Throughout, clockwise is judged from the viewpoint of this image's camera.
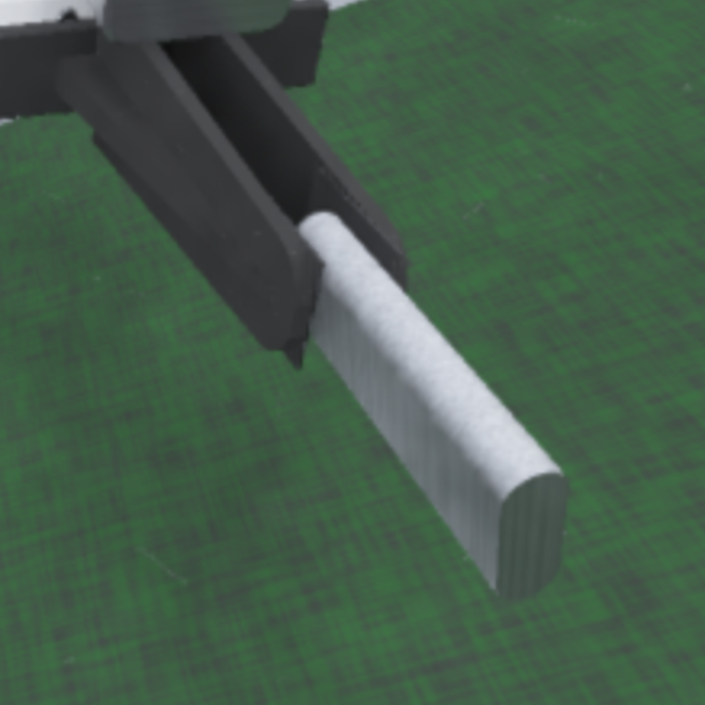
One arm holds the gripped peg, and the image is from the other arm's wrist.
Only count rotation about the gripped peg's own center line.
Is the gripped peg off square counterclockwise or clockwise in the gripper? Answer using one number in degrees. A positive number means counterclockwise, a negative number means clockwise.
16
